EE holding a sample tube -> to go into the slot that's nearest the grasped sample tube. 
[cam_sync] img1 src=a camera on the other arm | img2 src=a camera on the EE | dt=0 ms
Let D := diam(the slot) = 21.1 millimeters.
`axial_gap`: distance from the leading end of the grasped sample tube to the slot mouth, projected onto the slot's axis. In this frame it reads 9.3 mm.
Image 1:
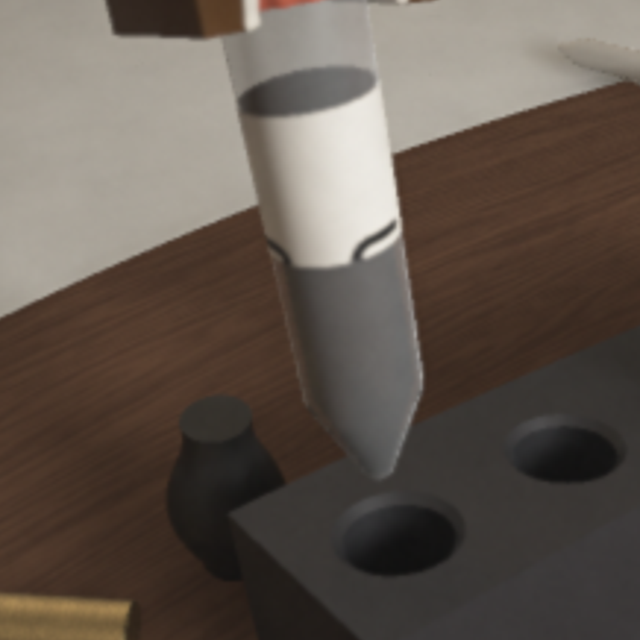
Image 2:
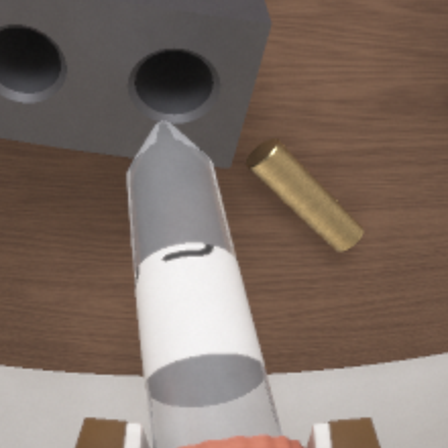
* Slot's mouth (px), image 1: (397, 531)
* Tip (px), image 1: (378, 470)
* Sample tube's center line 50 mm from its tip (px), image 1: (332, 225)
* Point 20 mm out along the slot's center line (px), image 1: (387, 440)
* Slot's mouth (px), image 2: (174, 87)
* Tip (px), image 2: (163, 129)
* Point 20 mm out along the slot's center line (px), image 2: (175, 136)
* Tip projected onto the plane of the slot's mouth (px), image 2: (163, 107)
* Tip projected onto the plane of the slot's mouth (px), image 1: (383, 510)
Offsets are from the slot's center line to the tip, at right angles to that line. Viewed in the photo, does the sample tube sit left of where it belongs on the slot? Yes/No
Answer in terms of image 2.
Yes
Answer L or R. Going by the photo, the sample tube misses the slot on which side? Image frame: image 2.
L
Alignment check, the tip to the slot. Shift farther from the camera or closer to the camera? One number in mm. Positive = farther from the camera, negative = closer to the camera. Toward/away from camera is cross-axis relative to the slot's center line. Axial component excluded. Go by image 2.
-6.6
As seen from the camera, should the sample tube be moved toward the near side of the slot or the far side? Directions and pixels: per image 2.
near
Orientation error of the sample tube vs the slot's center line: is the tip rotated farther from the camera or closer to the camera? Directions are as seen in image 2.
Farther
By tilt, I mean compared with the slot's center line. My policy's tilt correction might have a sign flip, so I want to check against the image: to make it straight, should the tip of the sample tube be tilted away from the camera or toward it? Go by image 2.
The tip should be tilted toward the camera.
